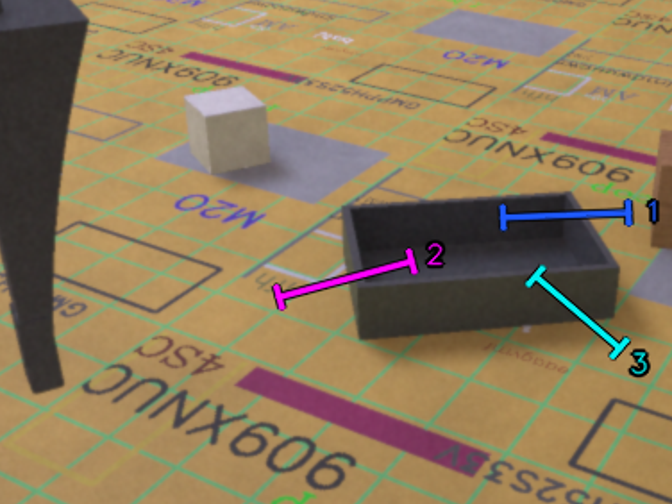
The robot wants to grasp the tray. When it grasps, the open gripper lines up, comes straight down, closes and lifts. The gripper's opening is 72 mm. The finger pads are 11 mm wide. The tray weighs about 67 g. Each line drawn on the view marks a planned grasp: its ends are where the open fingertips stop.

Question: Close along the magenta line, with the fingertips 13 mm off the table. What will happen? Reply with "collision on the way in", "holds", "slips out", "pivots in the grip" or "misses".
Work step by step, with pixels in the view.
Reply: Open fingertips: (279, 297) and (411, 261)
Way in: clear.
The fingers overlap it by 17 mm from their tips.
Width at the pads: 8 mm
Once gripped, the pads press on it head-on.
Weight: about 67 g
Center of mass: (472, 268), 62 mm horizontally from the middle of where it's gripped
The pads can hold that.
Answer: holds
